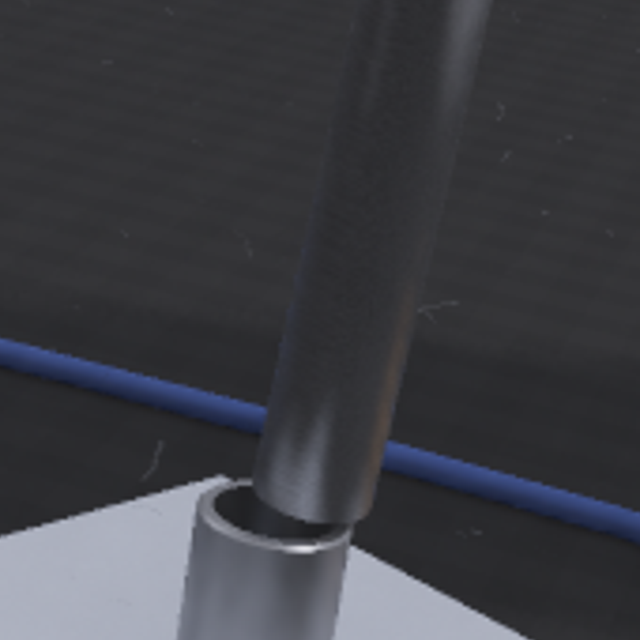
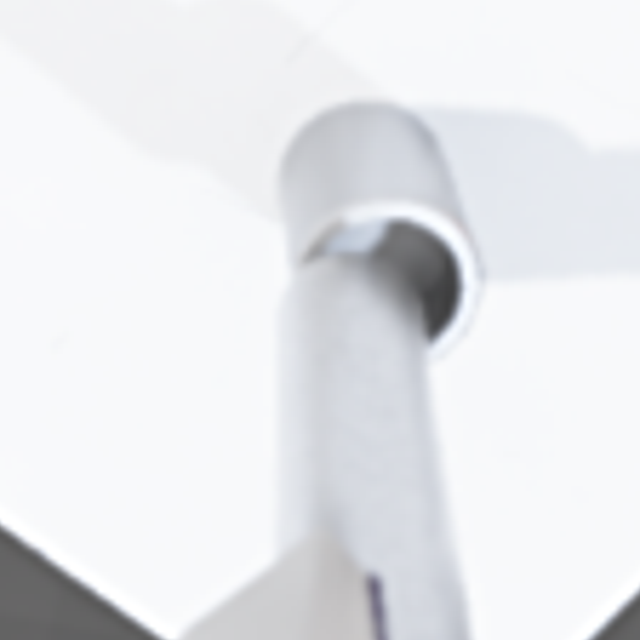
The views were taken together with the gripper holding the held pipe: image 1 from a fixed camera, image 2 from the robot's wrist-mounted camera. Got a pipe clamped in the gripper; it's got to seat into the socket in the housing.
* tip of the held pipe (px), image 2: (348, 324)
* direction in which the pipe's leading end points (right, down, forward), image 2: [0.00, -0.44, 0.90]
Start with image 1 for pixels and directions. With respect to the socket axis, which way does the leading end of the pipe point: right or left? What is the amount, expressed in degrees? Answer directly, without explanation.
left, 3 deg
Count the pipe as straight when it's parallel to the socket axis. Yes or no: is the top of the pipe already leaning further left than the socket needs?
no
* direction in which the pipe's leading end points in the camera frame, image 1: [-0.16, 0.92, 0.36]
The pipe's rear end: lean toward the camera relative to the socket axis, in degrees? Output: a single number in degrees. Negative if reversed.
4
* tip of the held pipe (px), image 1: (311, 492)
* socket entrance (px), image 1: (274, 512)
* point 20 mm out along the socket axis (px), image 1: (304, 330)
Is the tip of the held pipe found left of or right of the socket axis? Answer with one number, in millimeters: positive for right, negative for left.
3
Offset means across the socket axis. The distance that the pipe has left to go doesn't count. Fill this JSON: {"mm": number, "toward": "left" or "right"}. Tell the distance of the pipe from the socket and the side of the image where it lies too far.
{"mm": 3, "toward": "right"}
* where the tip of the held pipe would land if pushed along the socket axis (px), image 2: (347, 316)
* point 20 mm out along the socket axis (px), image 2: (410, 384)
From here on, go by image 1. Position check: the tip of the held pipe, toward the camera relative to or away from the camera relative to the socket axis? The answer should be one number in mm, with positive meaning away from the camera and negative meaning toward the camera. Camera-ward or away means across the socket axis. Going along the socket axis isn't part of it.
2
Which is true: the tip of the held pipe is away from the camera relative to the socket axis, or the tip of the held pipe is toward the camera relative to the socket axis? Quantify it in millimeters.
away, 2 mm
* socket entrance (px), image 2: (388, 289)
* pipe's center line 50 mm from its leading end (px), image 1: (415, 38)
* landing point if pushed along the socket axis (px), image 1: (308, 508)
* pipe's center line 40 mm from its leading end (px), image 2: (362, 501)
